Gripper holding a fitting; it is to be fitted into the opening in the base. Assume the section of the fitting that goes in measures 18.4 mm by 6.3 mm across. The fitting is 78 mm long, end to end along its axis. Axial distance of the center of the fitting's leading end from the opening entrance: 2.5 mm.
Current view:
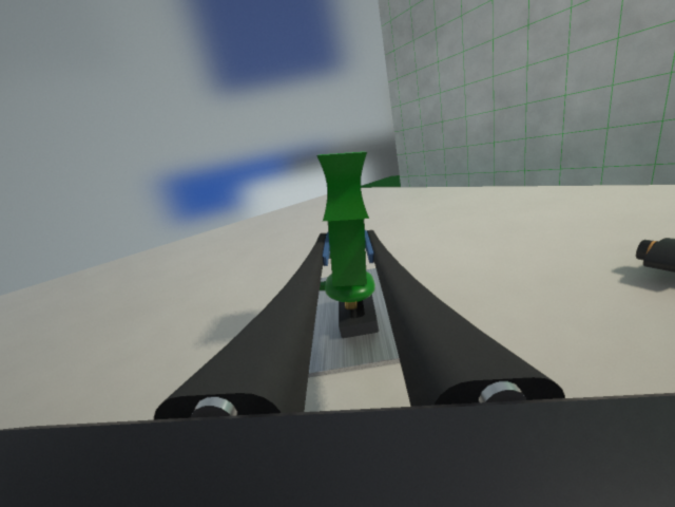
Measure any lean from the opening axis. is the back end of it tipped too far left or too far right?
right
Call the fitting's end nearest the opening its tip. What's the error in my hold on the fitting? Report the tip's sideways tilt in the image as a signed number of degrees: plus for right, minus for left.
-8°
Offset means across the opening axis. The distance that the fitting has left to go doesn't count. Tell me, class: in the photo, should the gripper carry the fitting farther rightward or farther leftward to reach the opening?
It should carry it farther rightward.
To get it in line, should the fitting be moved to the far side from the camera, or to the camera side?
To the camera side, 3.5 mm.
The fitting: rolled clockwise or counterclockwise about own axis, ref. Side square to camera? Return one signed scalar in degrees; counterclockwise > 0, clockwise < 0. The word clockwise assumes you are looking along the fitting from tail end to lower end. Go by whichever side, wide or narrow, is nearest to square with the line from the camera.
0
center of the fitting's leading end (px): [350, 301]
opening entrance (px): [356, 307]
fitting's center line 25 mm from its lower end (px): [348, 259]
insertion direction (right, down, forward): [0.19, 0.92, 0.35]
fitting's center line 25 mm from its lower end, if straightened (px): [342, 260]
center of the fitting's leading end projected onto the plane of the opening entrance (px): [351, 305]
